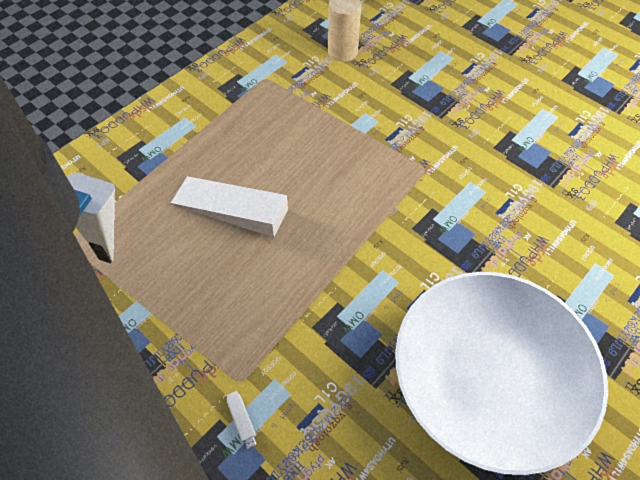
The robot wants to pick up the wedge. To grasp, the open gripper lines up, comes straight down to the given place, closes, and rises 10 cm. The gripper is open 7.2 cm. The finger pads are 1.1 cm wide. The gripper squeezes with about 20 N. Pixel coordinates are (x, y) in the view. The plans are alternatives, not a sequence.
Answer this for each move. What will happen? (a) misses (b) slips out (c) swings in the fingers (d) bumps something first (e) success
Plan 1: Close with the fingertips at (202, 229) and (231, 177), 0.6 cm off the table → e
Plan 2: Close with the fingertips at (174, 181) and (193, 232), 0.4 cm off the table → b
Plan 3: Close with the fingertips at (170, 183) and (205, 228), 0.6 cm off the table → b
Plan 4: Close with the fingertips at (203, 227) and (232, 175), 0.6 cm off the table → e
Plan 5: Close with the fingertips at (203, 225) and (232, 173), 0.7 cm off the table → e
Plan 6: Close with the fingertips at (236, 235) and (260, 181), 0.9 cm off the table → e
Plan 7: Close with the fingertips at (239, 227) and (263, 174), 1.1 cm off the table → e
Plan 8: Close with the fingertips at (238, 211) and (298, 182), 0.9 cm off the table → d
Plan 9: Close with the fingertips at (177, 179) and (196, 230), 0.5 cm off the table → b
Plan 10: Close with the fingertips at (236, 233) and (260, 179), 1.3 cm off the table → e
